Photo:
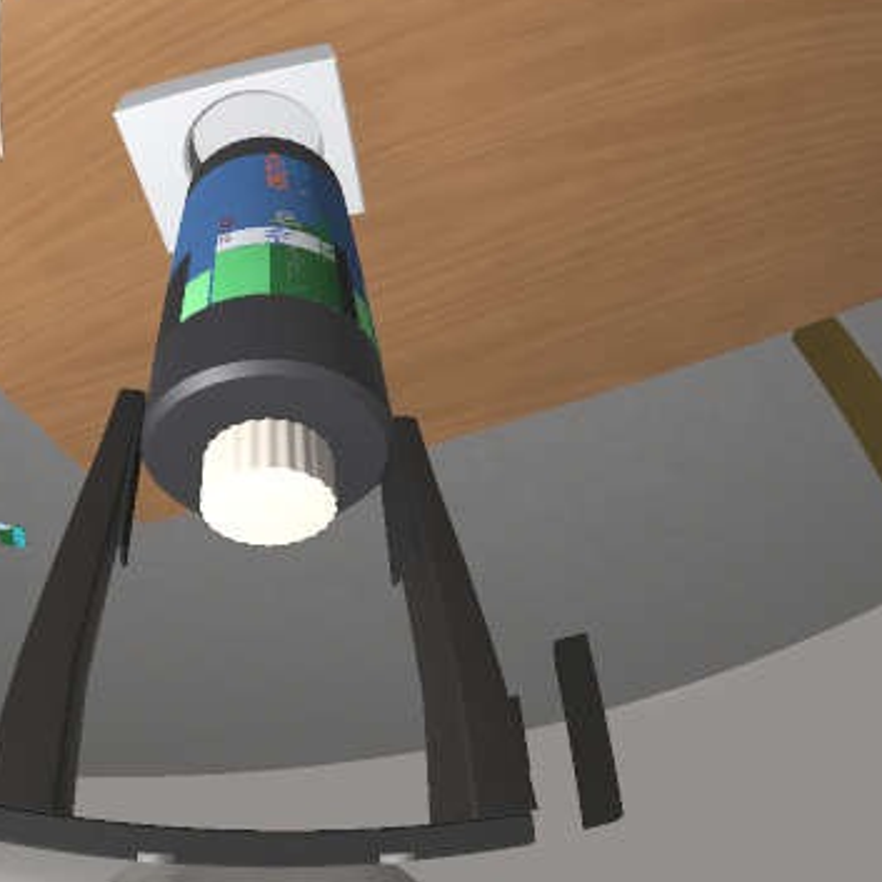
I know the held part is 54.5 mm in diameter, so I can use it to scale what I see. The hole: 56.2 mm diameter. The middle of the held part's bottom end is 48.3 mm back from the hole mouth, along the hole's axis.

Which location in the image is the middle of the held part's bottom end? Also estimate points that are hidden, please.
[265, 206]
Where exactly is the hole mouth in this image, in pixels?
[256, 157]
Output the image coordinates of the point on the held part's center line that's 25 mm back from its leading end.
[265, 243]
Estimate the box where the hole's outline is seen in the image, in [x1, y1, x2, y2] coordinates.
[188, 95, 324, 215]
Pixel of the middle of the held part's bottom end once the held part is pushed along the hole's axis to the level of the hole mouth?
[263, 152]
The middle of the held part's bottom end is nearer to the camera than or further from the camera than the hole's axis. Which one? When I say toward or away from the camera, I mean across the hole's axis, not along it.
Nearer
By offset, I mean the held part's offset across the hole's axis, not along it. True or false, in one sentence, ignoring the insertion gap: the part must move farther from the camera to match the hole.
True, it must move farther from the camera.
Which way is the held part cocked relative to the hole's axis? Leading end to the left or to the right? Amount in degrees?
0 deg
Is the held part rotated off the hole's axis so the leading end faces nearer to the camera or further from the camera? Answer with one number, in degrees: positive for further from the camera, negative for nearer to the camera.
0
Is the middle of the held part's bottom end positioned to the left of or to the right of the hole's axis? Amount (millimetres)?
Right, 3 mm
